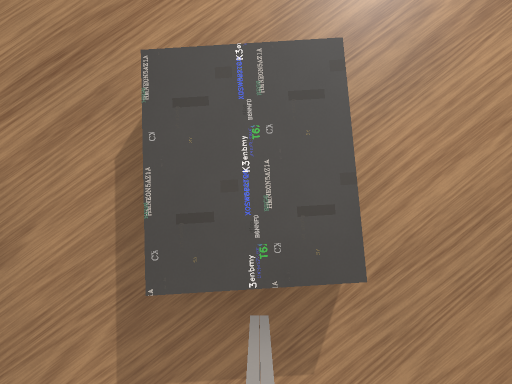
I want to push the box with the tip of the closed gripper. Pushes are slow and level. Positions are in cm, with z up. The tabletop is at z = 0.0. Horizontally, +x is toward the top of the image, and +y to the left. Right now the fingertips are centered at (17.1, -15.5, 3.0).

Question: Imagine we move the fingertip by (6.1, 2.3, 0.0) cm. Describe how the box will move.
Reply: It slides, and turns clockwise by about 20° (seen from above).
